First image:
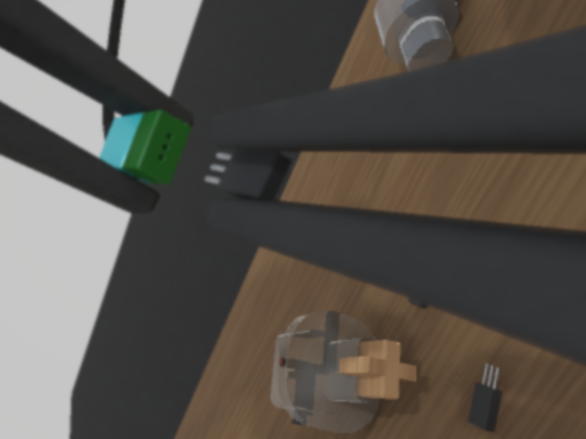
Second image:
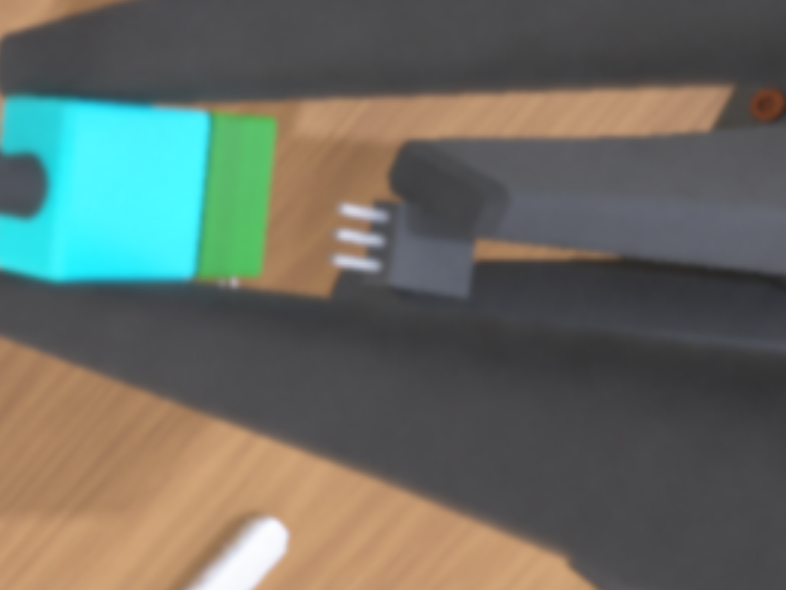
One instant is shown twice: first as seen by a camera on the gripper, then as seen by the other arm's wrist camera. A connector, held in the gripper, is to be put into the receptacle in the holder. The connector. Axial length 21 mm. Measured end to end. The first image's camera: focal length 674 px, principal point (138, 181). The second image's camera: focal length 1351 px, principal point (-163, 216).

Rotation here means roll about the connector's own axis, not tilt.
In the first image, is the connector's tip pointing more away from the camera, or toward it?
Away

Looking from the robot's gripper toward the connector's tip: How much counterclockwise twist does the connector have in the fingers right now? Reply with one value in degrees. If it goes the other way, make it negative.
-23

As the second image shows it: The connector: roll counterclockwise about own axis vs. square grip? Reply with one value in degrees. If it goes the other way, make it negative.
23

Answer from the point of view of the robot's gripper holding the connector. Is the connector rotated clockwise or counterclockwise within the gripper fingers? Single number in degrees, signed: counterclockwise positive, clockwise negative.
-23

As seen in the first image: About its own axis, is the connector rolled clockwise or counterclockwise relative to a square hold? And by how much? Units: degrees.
Clockwise, 23°

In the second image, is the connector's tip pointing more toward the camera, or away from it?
Toward
